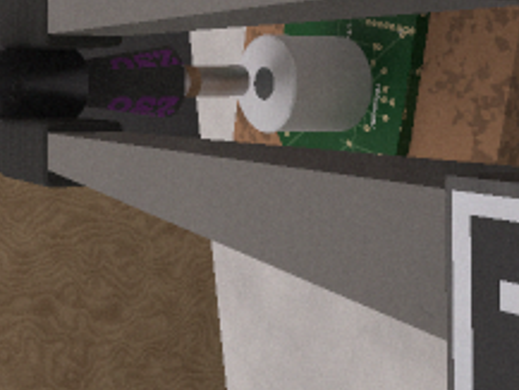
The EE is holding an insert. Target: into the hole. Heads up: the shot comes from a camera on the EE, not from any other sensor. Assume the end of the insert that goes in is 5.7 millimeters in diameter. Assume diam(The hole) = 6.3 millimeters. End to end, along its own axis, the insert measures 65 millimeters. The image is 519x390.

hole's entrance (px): (263, 83)
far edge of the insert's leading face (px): (231, 80)
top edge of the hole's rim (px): (263, 66)
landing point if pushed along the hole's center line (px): (272, 80)
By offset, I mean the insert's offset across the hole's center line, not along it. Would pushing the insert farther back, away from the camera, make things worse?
No
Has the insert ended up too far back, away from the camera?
No
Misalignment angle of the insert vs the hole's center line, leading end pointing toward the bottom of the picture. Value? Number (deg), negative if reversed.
-1
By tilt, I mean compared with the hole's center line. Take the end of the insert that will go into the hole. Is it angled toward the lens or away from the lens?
Away from the lens
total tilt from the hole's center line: 2 degrees
